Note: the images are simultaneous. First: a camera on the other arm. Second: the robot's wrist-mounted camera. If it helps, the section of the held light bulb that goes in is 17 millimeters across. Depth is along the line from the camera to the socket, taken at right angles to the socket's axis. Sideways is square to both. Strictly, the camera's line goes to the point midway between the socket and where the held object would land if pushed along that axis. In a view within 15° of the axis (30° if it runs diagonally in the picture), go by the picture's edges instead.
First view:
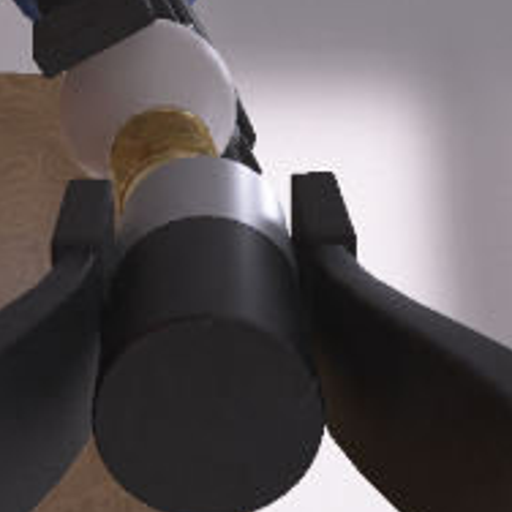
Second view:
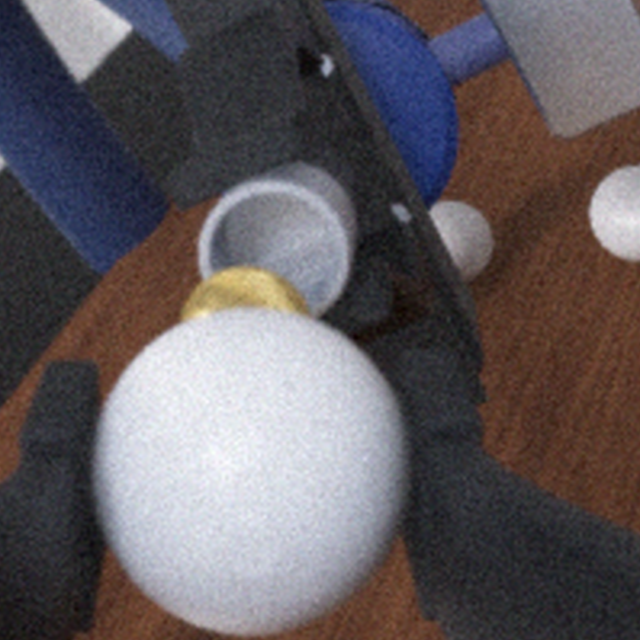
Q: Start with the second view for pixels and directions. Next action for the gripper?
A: Swing the held light bulb's back end 10° left, pivoting on its leading end. Move the held light bulb 5.2 mm closer to the camera. Then slide it straight in.

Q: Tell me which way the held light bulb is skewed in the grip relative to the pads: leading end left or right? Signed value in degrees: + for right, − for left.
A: 0
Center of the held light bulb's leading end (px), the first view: (176, 206)
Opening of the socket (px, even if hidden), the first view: (202, 233)
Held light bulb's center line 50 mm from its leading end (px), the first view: (138, 77)
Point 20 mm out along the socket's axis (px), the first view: (201, 173)
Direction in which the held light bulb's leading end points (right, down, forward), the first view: [0.15, 0.30, -0.94]
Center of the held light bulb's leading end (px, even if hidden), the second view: (246, 326)
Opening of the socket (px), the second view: (274, 256)
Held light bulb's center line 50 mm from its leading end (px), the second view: (255, 544)
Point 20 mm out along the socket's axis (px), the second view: (256, 294)
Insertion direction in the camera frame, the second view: [0.12, -0.17, 0.98]
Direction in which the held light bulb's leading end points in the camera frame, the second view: [-0.03, -0.26, 0.97]
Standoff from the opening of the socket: 17.1 mm
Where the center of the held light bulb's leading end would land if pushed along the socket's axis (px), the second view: (262, 290)
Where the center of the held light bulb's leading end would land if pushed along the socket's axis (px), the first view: (174, 261)
